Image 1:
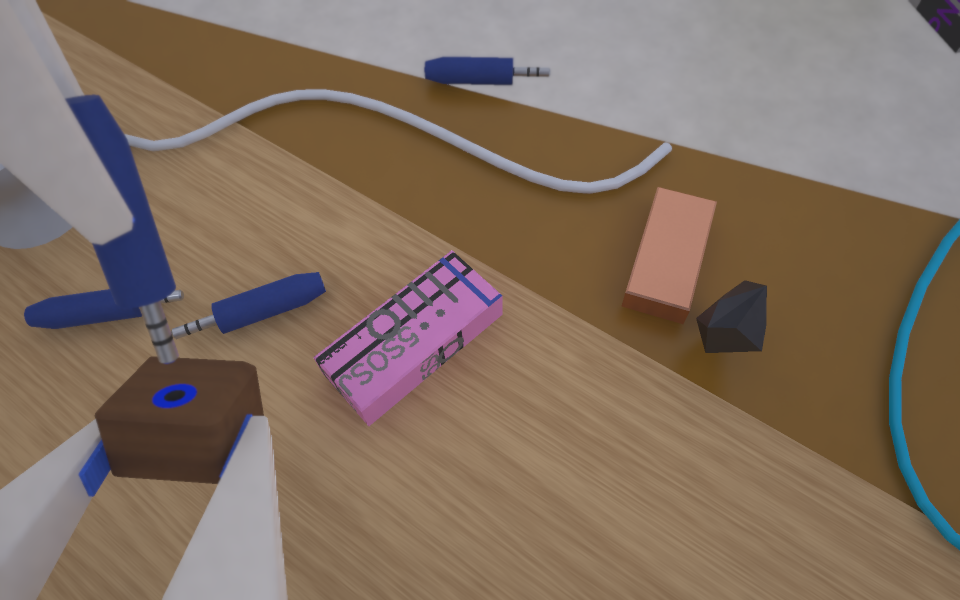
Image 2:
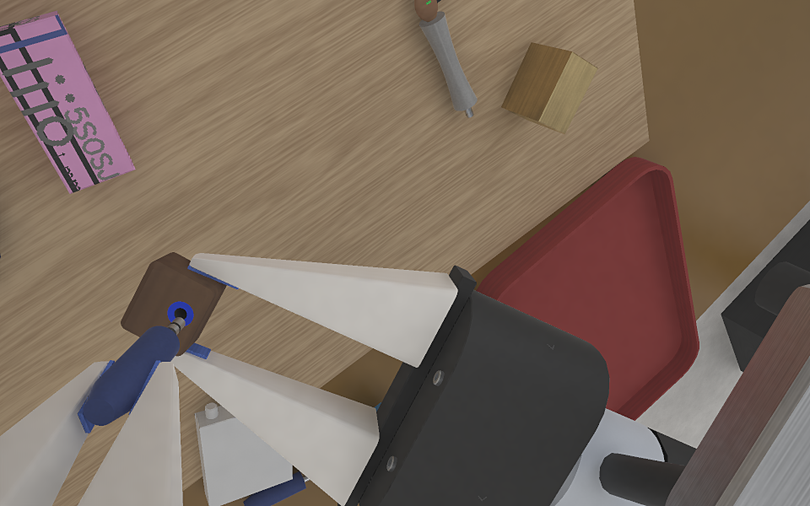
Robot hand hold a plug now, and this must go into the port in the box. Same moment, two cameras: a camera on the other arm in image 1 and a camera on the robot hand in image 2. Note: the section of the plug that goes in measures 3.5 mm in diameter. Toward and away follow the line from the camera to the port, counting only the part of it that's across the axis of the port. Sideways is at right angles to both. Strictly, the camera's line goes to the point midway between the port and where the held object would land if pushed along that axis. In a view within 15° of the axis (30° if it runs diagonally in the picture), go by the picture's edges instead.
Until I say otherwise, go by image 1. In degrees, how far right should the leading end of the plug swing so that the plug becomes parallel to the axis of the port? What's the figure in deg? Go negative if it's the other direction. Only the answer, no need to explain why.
-6

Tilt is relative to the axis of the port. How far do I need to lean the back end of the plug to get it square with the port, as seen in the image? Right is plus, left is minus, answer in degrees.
6°

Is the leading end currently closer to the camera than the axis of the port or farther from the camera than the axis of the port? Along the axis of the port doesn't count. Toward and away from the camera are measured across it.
Closer

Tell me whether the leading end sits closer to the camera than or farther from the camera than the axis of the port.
Closer
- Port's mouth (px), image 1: (174, 395)
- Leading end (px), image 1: (169, 360)
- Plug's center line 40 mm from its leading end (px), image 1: (93, 147)
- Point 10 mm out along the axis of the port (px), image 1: (164, 351)
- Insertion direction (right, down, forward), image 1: [0.00, 0.90, 0.45]
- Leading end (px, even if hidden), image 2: (179, 322)
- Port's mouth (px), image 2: (180, 314)
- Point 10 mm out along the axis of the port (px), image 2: (167, 324)
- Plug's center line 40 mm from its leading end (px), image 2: (115, 394)
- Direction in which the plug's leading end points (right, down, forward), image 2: [0.00, -0.29, 0.96]
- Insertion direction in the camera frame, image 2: [0.00, -0.19, 0.98]
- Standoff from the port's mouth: 10 mm
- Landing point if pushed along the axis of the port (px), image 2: (191, 311)
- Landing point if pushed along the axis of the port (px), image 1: (179, 404)

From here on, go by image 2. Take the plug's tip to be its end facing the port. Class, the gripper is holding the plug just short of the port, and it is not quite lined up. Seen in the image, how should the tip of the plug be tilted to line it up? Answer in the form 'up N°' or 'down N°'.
down 6°

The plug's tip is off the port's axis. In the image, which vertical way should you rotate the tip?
Down

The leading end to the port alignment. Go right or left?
Left

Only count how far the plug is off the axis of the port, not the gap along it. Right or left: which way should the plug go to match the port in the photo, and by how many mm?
Left, 4 mm
